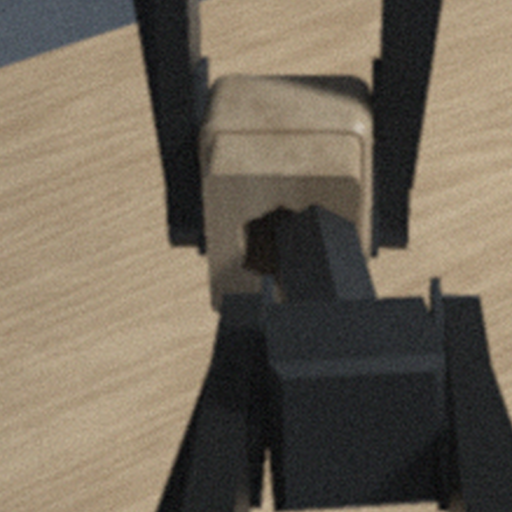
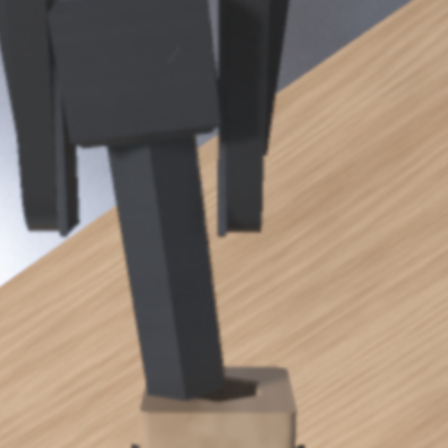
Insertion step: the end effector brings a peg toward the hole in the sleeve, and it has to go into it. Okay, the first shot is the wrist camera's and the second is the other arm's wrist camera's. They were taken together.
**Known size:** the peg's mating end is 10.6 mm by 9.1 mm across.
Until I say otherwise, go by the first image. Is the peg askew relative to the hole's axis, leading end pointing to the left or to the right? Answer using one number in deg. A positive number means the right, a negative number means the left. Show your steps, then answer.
Leading end at (314, 245)
30 mm back along its center line: (342, 368)
If it were straight, that would be at (305, 413)
The difference has a component of 32.6 px to the right
At about 10.55 px/mm, that's 32.6 / 10.55 = 3.1 mm
Its tail end leans asin(3.1 / 30) = 6° that way, so its leading end points to the left
So: -6

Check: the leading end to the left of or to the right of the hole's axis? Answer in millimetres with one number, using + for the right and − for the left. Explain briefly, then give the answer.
Leading end at (314, 245), hole at (282, 247)
Gap along the axis ≈ 1.1 mm
Pushed straight in, it lands at (315, 240)
Its miss has a component of 31.8 px to the right
Scale that way ≈ 8.64 px/mm
Offset = 31.8 / 8.64 = 3.7 mm
So: +3.7

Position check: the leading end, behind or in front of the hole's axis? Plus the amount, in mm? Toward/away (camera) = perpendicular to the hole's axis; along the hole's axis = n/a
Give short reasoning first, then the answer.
The first image: leading end at (314, 245), hole at (282, 247)
The second image: leading end at (186, 381), hole at (218, 388)
Let g be the gap along the axis, d the offset away from the first image's camera, and s the offset to the right in the first image
s ≈ 3.7 mm
In the first image it looks -0.5 mm out along the axis: 0.54 g + 0.84 d - 0.02 s = -0.5
In the second image it looks 0.8 mm out along the axis: 0.96 g + 0.29 d + 0.02 s = 0.8
Solving: g = 1.1 mm, d = -1.2 mm
So: In front, 1.2 mm

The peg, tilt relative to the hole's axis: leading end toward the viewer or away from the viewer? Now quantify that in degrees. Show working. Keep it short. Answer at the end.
If it were straight, the peg would be seen about 32° from end-on
It's seen about 23° from end-on
Its tail end leans 32 - 23 = 9° toward the viewer, so its leading end points away from the viewer
So: Away, 9°

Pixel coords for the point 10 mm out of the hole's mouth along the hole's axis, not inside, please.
(278, 296)

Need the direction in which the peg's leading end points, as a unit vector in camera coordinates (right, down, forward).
[-0.09, -0.40, 0.91]

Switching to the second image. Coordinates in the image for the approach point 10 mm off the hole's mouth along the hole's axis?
(218, 305)

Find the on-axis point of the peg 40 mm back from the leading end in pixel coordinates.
(135, 20)

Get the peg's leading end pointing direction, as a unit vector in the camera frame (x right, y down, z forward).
[0.12, 0.86, 0.49]

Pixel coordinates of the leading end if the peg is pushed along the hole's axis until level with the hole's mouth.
(186, 390)
